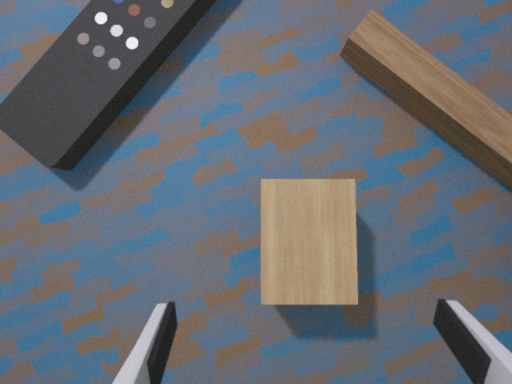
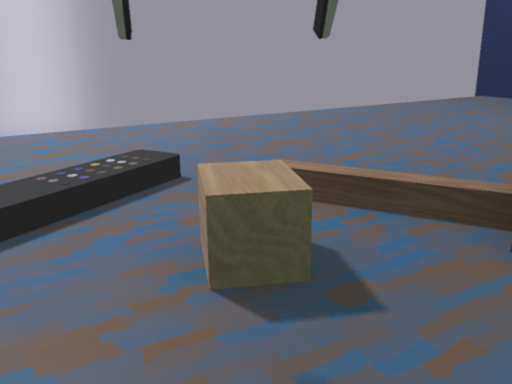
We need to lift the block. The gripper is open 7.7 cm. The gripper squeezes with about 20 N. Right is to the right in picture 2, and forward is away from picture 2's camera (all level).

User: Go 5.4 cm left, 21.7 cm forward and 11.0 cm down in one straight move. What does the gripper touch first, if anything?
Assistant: The remote
